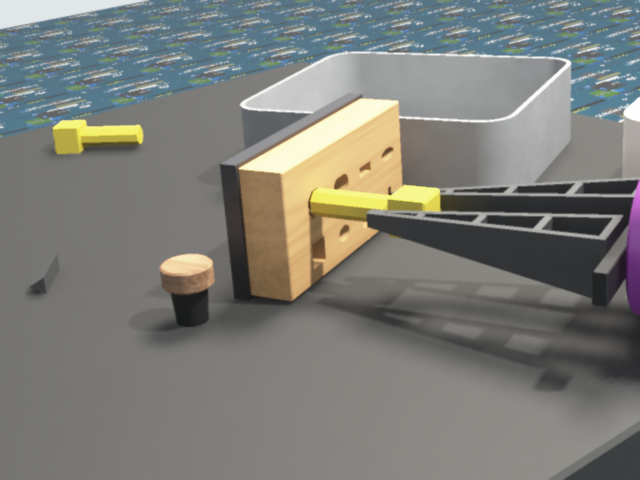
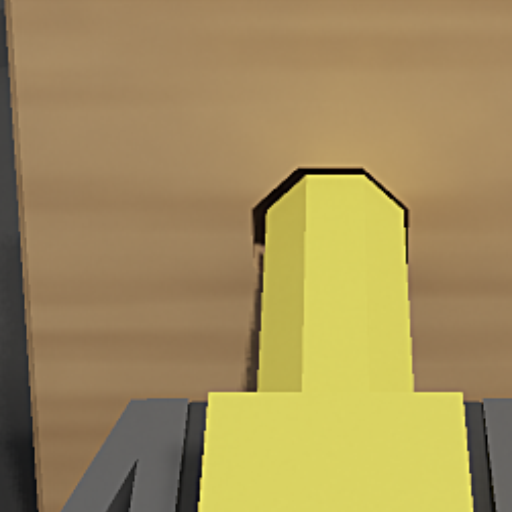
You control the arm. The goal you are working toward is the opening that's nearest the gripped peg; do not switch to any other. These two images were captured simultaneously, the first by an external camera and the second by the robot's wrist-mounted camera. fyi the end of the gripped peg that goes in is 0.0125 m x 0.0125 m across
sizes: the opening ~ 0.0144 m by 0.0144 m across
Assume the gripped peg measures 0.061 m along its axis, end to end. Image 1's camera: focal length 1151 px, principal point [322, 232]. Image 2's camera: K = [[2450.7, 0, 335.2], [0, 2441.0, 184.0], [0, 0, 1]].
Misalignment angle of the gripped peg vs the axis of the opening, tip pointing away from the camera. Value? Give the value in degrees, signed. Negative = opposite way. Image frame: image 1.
0
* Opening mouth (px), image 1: [315, 203]
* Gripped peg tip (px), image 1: [316, 202]
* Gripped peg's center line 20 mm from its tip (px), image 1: [352, 206]
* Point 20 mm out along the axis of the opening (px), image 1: [352, 207]
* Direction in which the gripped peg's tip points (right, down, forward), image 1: [-0.88, -0.11, 0.46]
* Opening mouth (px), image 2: [330, 237]
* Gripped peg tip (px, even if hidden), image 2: [335, 233]
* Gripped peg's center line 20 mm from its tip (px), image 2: [335, 343]
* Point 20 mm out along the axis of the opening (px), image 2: [329, 347]
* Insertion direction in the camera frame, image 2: [0.00, -0.45, 0.89]
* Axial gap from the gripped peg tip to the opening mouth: 0.2 mm
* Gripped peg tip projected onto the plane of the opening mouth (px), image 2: [335, 232]
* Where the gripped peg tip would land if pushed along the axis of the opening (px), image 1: [315, 202]
